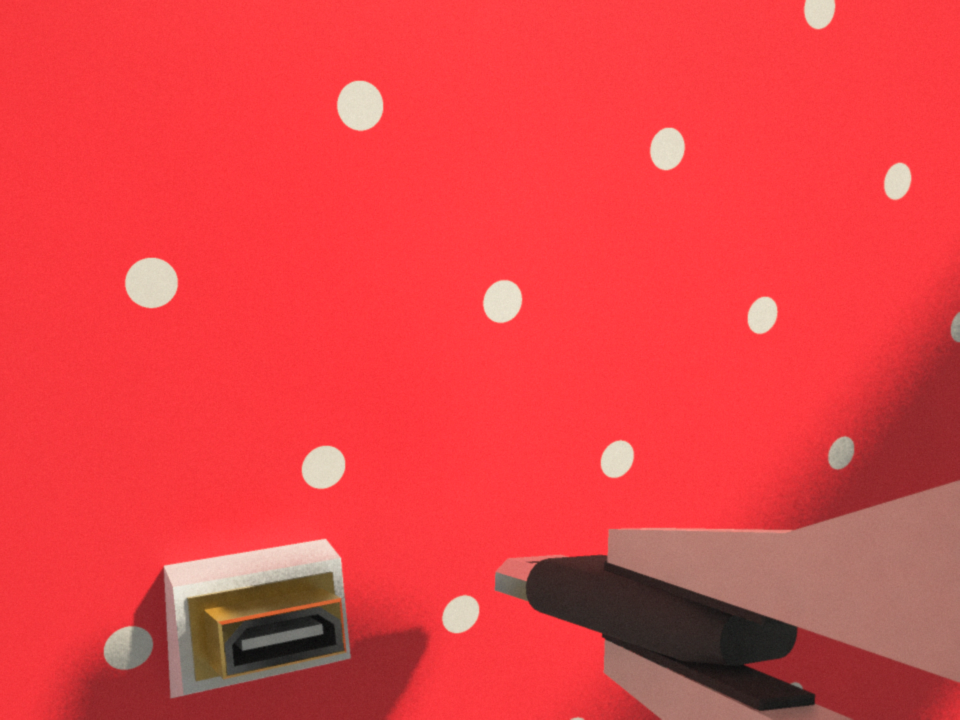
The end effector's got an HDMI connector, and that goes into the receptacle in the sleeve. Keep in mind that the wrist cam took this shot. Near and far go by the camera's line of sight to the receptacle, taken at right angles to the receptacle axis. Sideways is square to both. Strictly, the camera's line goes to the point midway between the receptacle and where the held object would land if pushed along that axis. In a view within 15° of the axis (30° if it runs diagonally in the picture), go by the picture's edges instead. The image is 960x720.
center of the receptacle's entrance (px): [284, 638]
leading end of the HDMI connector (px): [533, 571]
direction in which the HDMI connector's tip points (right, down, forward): [-0.55, 0.00, 0.83]
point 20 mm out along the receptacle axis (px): [328, 669]
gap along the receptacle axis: 3.7 mm
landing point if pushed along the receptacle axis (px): [521, 568]
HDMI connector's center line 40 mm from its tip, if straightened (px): [700, 617]
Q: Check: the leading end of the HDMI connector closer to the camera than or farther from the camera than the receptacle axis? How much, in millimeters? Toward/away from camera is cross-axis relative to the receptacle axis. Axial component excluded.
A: farther, 29.9 mm
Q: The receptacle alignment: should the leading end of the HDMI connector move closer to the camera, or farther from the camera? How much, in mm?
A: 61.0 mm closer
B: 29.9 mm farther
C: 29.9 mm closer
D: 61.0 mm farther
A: C
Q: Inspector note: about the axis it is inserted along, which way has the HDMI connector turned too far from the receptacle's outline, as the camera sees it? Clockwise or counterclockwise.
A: clockwise
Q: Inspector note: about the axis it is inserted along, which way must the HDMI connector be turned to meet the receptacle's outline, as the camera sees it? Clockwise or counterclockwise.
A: counterclockwise
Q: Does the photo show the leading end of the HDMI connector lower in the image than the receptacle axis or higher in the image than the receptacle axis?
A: higher
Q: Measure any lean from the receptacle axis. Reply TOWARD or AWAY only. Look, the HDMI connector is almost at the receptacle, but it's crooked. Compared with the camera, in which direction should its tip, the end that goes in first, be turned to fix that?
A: AWAY
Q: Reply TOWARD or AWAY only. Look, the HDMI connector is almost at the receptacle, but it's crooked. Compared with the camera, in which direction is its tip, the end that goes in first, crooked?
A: TOWARD
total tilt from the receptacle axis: 9°
